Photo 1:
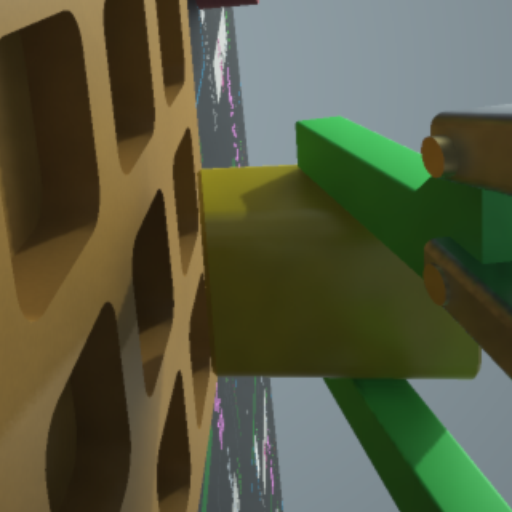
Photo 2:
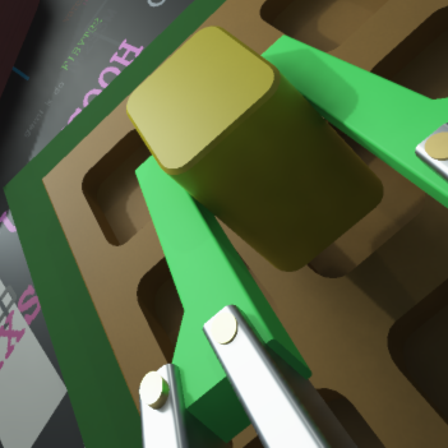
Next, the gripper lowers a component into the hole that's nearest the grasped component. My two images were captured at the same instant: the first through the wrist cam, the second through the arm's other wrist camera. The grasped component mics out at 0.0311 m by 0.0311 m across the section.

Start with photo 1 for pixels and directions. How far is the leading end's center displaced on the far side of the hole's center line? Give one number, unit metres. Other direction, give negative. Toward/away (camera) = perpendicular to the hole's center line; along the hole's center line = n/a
-0.0032
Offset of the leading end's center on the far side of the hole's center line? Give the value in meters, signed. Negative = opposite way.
-0.0032
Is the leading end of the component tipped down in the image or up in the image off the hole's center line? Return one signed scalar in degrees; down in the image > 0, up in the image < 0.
3.7
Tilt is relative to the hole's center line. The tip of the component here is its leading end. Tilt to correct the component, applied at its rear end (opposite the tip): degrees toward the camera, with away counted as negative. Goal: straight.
7.7°
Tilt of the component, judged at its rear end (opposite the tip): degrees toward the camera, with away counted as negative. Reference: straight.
-7.7°
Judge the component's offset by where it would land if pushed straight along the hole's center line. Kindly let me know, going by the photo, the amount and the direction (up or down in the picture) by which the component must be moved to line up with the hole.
Down, 4.4 mm
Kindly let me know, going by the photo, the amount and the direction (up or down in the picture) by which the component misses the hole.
Up, 4.4 mm
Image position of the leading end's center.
(203, 265)
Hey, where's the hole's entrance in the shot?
(155, 285)
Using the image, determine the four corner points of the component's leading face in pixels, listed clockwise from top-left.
(196, 166), (206, 294), (212, 382), (200, 226)
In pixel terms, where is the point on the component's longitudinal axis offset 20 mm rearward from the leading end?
(313, 262)
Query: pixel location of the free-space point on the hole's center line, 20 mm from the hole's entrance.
(259, 291)
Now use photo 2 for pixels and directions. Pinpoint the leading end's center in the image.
(295, 191)
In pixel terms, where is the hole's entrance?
(327, 191)
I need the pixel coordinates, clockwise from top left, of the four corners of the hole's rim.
(239, 188), (325, 110), (439, 196), (329, 289)
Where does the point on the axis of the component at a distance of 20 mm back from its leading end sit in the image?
(249, 147)
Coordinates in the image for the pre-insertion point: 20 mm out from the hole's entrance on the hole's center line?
(292, 157)
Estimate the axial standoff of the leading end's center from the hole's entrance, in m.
0.0101
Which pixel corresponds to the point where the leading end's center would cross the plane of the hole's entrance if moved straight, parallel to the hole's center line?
(312, 207)
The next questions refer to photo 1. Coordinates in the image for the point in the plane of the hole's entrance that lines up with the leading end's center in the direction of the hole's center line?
(152, 262)
